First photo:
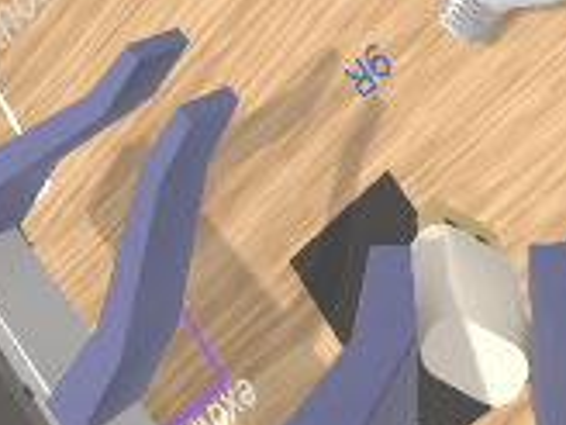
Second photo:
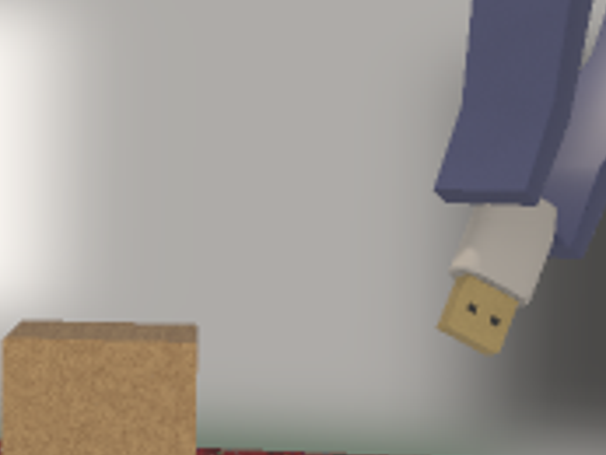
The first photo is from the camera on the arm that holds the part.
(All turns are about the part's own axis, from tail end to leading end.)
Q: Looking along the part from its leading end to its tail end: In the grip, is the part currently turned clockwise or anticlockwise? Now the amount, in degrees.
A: 29.3° anticlockwise
